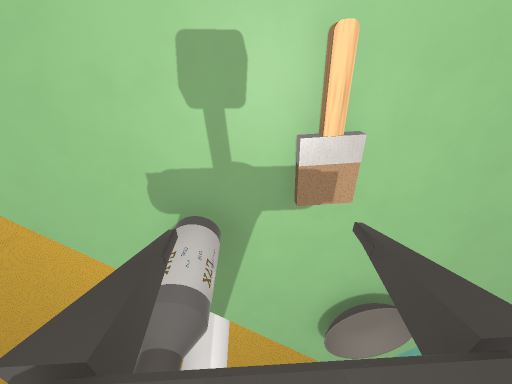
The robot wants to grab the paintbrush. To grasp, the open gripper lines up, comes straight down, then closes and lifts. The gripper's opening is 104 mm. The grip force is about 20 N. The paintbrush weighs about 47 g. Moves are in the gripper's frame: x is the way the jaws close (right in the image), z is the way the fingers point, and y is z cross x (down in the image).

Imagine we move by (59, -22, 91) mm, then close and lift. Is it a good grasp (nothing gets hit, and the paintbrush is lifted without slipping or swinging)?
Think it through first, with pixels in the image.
Open fingertips: (265, 147) and (376, 144)
Their height above the table: 4 mm
Way in: clear.
The fingers overlap it by 9 mm from their tips.
Width at the pads: 58 mm
Once gripped, the pads press on it head-on.
Weight: about 47 g
Center of mass: (329, 146), 1 mm horizontally from the middle of where it's gripped
The pads can hold that.
Answer: Yes.

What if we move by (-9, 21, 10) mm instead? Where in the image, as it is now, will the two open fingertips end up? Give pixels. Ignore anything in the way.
(174, 248) and (327, 241)

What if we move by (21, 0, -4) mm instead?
(212, 236) and (391, 229)
